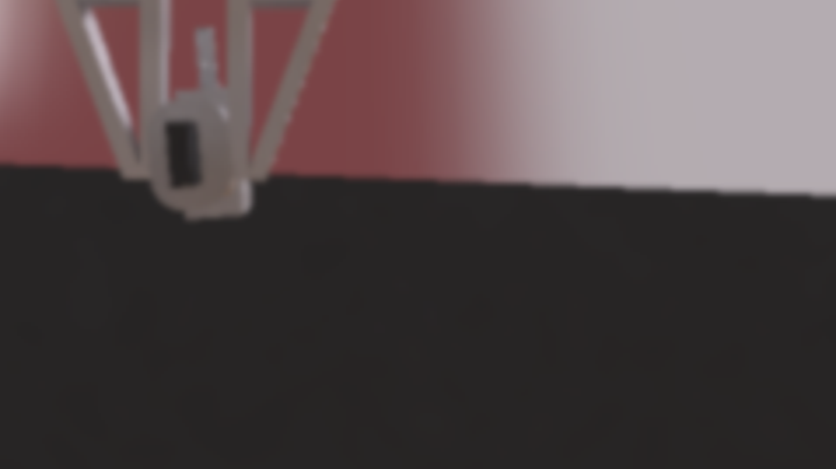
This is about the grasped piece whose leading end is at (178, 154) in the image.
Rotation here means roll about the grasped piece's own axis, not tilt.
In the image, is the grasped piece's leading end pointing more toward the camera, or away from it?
toward
